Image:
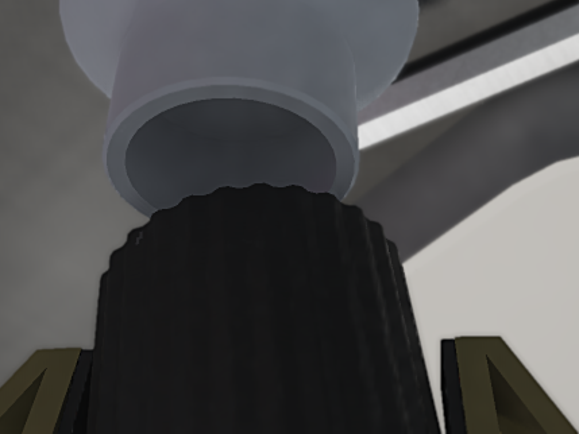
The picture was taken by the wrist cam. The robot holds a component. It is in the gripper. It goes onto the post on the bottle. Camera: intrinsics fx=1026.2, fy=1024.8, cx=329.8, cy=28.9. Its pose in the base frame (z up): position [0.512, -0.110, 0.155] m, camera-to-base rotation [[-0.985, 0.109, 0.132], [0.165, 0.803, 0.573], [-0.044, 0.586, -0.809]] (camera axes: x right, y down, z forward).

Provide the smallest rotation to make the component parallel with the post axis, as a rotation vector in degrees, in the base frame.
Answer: [-8, 7, -1]
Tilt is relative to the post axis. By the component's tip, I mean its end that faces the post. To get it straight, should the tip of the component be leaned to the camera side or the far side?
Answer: Lean it 10° to the camera side.
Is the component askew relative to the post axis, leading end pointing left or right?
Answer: Left
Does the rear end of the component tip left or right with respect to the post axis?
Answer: Right
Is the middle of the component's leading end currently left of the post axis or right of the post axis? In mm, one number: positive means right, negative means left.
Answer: 2.7
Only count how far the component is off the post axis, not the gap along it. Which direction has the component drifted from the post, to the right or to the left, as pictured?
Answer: It has drifted to the right.
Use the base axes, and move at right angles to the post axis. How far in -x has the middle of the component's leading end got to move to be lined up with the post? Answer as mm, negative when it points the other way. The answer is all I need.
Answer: 1.2
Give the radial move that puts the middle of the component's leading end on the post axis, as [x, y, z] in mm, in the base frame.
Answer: [-1.2, -14.9, 2.2]
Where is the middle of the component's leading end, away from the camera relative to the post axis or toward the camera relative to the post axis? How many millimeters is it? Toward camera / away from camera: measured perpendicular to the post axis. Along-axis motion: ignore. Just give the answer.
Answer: Away, 14.9 mm
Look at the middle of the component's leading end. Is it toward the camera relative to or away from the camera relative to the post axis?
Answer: Away
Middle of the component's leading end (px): (253, 295)
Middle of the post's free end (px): (231, 168)
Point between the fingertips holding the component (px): (269, 367)
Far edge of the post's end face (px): (229, 239)
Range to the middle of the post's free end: 9.6 cm
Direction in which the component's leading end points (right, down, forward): [-0.12, -0.56, 0.82]
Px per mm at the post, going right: 10.9
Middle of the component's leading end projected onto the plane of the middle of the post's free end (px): (254, 260)
